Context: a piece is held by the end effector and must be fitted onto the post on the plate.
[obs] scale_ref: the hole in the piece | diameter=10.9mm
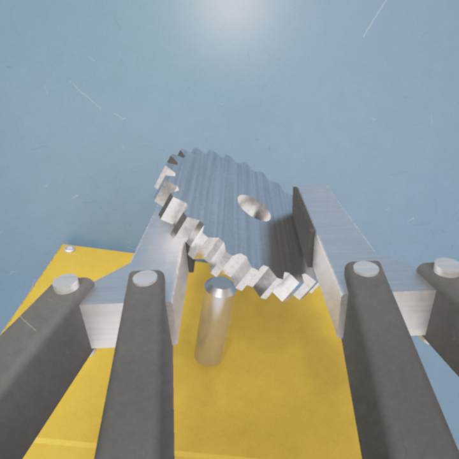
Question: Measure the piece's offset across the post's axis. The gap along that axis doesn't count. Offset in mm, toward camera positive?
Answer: 2.0 mm

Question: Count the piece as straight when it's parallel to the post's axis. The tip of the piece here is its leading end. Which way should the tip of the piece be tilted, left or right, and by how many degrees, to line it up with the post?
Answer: Right, 22 degrees

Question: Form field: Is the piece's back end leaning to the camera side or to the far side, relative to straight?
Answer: The back end leans 2° to the camera side.

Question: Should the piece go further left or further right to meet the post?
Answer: left
